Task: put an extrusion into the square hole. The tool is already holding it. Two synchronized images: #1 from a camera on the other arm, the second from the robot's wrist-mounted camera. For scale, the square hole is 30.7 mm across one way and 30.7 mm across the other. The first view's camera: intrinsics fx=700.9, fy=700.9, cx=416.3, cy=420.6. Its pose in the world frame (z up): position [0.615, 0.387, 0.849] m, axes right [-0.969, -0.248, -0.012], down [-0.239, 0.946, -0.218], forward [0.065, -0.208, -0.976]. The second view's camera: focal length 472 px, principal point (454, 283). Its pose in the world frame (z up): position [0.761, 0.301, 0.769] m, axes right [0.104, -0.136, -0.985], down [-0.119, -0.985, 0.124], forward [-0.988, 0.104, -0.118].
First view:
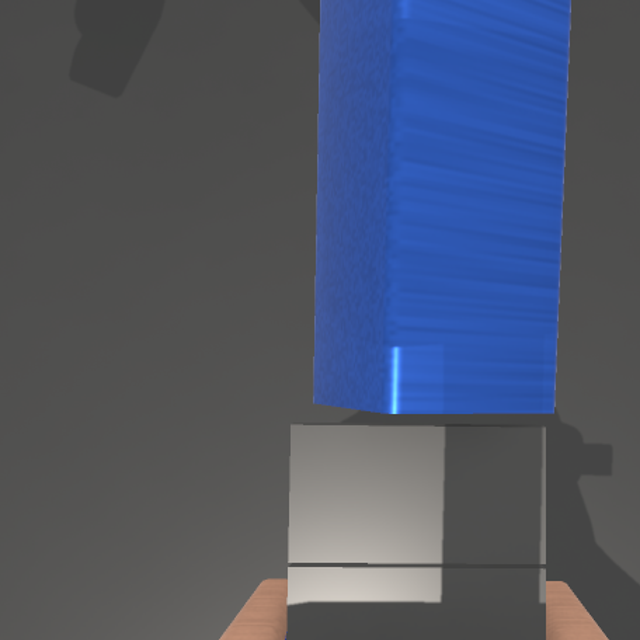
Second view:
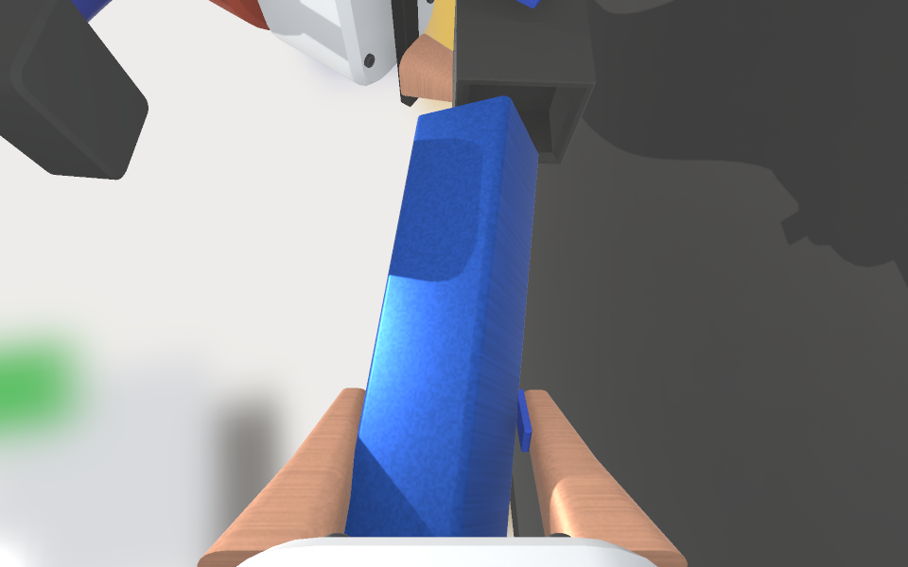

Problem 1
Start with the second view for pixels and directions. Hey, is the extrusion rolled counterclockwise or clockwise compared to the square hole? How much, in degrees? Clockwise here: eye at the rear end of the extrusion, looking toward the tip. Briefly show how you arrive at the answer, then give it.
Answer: Across its tip, its midline runs from (438, 146) to (525, 128)
Matched to the square hole, that would run from (432, 131) to (527, 144)
So it's rolled about 28° counterclockwise
=> 28° counterclockwise
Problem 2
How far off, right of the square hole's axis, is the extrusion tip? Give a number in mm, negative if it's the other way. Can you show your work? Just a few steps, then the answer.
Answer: Tip at (480, 137), square hole at (515, 127)
Gap along the axis ≈ 3.0 mm
Pushed straight in, it lands at (479, 129)
Its miss has a component of 35.7 px left
Scale that way ≈ 3.2 px/mm
Offset = 35.7 / 3.2 = 11.2 mm
=> -11.2
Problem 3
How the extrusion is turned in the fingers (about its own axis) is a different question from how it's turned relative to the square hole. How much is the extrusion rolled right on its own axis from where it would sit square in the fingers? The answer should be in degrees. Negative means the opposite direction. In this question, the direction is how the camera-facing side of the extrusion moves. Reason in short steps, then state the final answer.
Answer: Across its tip, its midline runs from (438, 146) to (525, 128)
Square in the fingers, that would run from (432, 131) to (527, 144)
So it's rolled about 28° left
=> -28
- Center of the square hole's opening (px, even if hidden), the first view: (416, 429)
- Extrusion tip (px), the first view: (428, 407)
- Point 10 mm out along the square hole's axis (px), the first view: (417, 373)
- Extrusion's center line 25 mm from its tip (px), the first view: (433, 252)
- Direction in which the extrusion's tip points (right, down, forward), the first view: [-0.03, 1.00, 0.07]
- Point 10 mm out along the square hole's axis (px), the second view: (516, 154)
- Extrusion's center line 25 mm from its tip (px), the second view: (470, 207)
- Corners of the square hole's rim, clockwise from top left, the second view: (469, 89), (577, 93), (552, 157), (463, 155)
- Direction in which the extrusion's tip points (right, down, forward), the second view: [0.13, -0.93, 0.34]
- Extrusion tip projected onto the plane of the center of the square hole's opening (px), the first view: (428, 426)
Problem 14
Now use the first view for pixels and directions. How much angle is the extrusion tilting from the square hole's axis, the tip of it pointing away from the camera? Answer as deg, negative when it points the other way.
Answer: 7
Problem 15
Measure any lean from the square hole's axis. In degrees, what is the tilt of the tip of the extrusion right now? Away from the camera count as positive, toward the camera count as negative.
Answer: +7°
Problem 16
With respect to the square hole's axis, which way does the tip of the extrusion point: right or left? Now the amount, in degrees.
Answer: 1° left
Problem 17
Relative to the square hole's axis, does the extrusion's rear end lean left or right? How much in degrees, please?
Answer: 1° right
